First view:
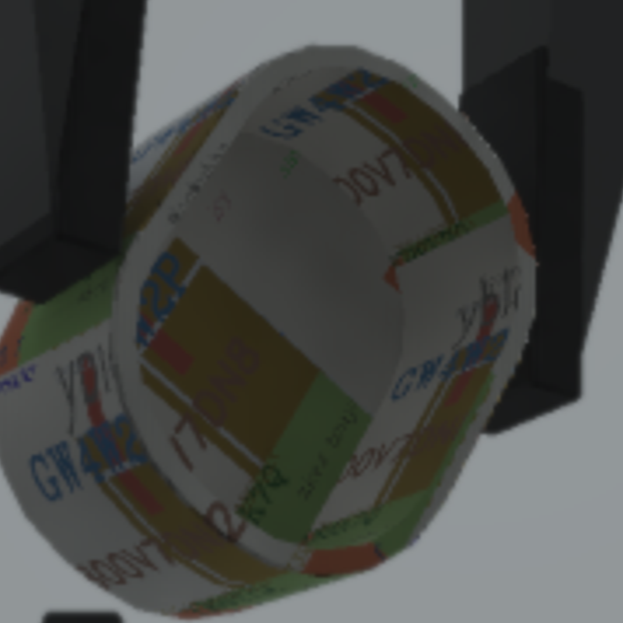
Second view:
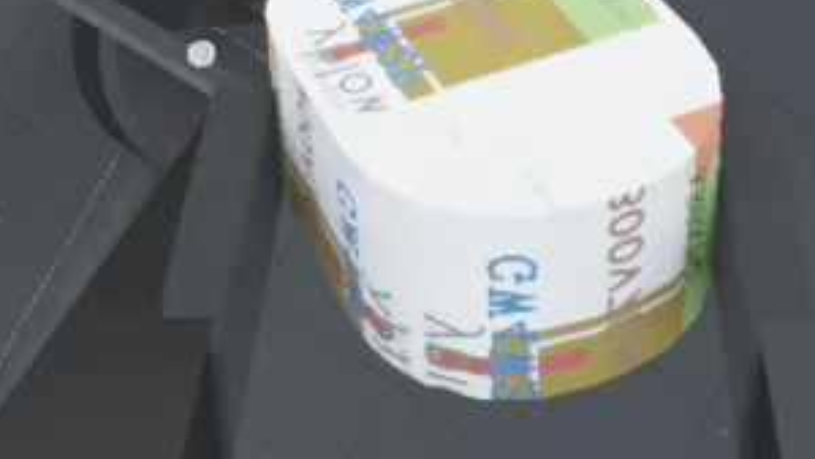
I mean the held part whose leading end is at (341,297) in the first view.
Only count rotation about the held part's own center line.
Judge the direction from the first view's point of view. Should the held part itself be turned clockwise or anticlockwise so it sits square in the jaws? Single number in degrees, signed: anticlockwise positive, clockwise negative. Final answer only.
26.4
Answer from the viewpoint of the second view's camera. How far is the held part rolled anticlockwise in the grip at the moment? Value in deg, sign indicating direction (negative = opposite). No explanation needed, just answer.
26.4
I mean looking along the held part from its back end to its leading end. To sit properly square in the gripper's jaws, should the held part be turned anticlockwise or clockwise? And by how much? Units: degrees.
Clockwise, 26.4°
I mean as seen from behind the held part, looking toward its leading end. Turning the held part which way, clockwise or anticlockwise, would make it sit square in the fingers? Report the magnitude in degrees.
Clockwise, 26.4°
